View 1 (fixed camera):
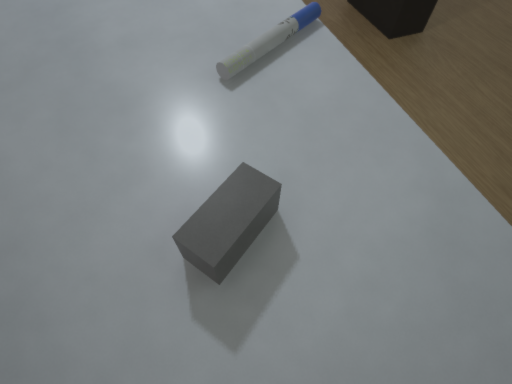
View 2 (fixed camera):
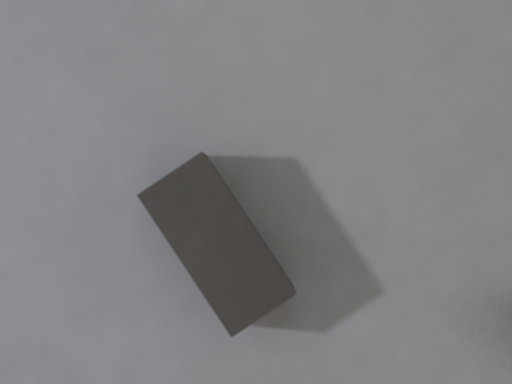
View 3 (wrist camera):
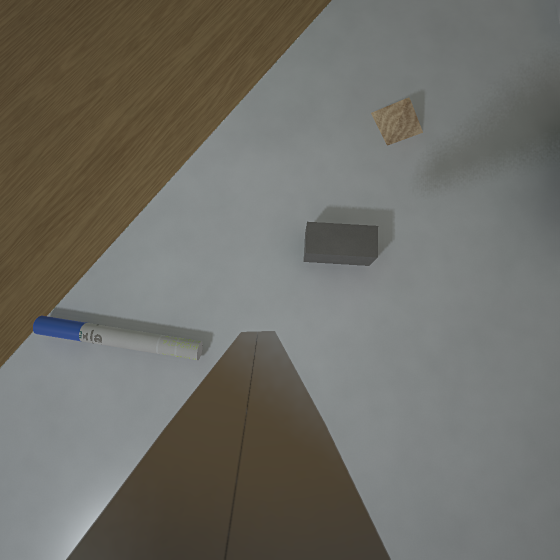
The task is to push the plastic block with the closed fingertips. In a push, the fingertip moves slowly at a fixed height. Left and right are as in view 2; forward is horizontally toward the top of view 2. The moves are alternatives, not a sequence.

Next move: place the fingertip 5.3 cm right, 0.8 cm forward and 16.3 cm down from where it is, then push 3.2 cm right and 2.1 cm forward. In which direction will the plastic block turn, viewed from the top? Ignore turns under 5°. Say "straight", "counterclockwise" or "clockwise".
clockwise

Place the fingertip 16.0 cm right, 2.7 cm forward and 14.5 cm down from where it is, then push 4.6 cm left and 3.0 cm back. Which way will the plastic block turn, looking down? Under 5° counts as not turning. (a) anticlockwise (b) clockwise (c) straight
b

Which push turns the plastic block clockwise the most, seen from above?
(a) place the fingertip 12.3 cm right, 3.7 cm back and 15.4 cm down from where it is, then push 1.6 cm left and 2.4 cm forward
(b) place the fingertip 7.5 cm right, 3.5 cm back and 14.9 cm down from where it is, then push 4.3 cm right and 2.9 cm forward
(a)
